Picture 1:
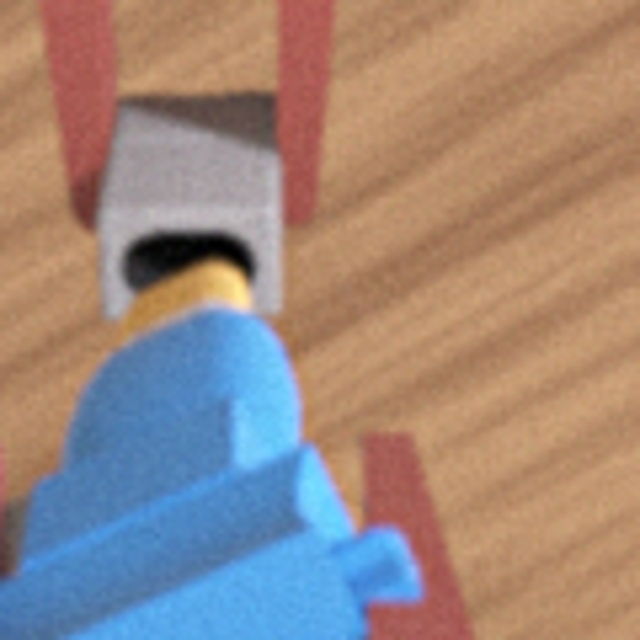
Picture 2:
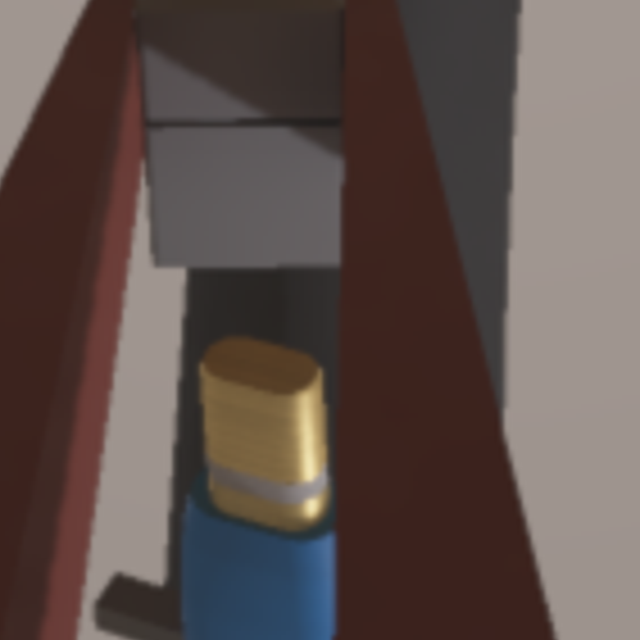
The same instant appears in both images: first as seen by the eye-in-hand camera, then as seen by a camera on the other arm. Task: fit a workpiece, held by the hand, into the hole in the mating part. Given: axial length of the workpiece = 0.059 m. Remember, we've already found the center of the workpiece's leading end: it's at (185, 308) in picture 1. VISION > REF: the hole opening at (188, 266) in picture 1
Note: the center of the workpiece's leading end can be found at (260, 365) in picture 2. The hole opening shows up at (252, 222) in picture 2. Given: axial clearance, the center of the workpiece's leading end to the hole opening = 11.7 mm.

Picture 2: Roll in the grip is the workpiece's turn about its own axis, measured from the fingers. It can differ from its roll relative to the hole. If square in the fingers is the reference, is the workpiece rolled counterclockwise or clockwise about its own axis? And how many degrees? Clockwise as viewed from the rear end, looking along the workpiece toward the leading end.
Counterclockwise, 24 degrees
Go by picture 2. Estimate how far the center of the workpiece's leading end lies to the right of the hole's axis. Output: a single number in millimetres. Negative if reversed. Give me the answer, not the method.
0
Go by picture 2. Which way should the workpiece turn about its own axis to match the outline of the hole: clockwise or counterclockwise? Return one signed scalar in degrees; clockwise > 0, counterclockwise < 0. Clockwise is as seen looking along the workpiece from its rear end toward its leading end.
24
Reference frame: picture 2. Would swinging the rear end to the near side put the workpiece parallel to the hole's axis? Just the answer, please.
No
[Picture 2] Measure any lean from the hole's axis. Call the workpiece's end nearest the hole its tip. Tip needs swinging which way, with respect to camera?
Toward the camera.
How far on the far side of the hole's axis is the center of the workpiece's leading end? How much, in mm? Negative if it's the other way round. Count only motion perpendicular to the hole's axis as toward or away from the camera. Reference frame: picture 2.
-3
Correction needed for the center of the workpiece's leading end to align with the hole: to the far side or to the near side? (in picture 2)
Far side
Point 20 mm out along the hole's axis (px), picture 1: (175, 396)
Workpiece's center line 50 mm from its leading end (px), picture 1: (172, 626)
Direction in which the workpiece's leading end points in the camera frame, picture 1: [-0.06, -0.18, 0.98]
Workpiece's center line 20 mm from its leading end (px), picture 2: (275, 577)
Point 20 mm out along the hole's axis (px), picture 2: (259, 416)
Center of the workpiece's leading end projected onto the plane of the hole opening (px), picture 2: (256, 248)
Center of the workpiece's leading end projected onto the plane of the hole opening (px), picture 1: (192, 236)
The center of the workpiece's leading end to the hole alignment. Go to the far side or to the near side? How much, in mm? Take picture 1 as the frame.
Far side, 3 mm
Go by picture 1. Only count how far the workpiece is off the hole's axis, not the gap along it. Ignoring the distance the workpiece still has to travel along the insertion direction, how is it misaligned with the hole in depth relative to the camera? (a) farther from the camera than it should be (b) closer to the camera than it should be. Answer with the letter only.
b
